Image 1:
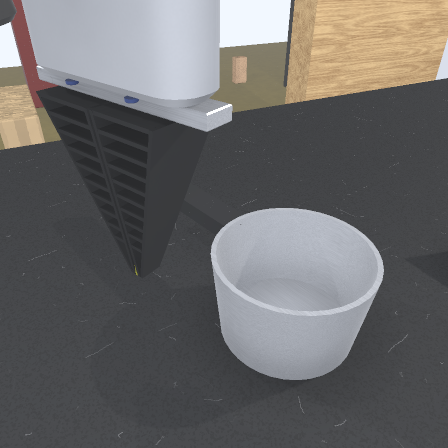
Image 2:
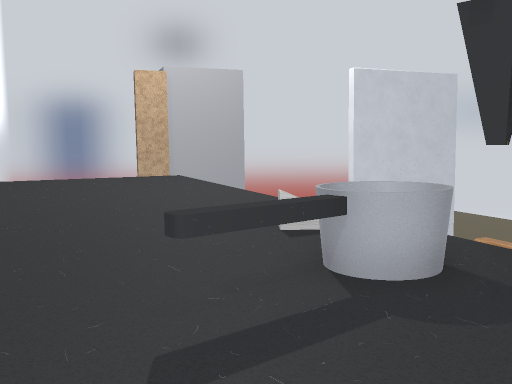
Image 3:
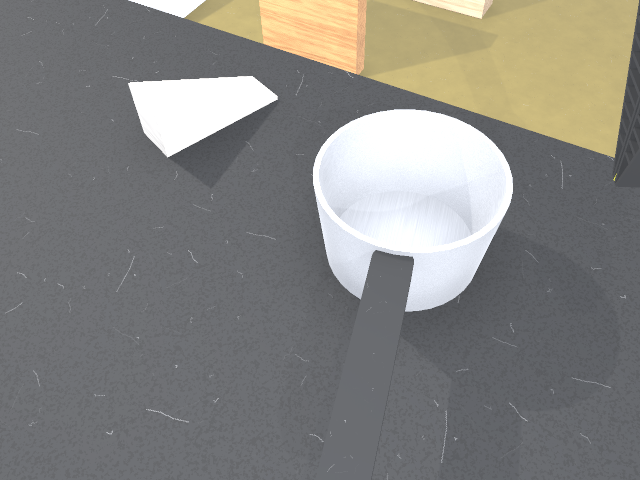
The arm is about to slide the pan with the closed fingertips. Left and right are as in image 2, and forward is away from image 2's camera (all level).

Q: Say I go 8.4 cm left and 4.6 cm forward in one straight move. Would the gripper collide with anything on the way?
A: No.
